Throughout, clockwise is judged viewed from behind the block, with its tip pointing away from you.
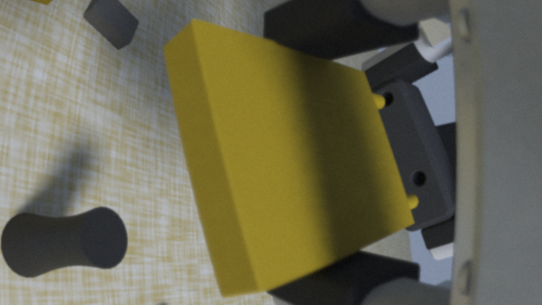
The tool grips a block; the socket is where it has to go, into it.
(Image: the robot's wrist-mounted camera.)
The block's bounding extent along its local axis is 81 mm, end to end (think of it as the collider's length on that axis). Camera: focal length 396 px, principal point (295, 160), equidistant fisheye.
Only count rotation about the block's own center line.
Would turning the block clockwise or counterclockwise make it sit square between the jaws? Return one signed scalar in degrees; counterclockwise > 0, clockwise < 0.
-19
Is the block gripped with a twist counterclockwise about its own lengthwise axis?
yes
